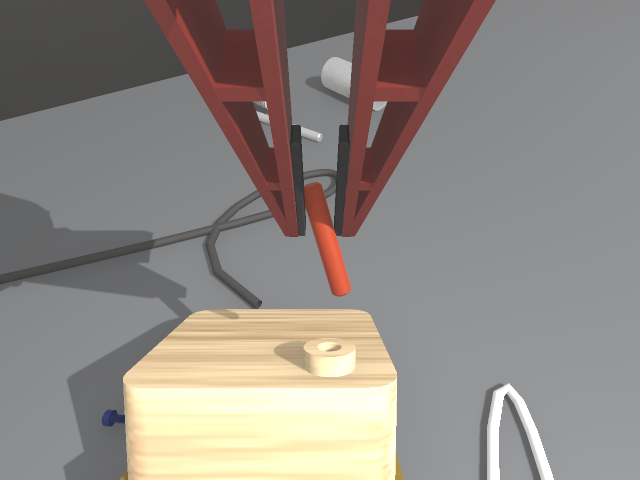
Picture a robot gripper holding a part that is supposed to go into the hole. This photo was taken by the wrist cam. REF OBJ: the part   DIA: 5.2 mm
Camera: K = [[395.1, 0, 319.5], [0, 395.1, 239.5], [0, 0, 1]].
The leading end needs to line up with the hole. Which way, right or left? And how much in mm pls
left, 3.2 mm

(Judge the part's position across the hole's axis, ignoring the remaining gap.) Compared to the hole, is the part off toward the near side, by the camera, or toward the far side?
Toward the near side, 1.5 mm.

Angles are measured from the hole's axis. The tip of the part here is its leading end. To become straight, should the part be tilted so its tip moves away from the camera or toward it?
It should be tilted so its tip moves toward the camera.

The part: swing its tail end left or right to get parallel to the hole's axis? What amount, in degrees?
right, 15°
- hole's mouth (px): (329, 346)
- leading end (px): (341, 292)
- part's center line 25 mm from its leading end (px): (315, 201)
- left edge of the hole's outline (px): (318, 346)
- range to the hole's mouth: 10.9 cm
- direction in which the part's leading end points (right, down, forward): [0.27, 0.91, 0.32]
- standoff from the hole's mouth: 15.0 mm
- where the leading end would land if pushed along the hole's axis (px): (341, 349)
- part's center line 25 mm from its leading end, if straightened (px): (342, 194)
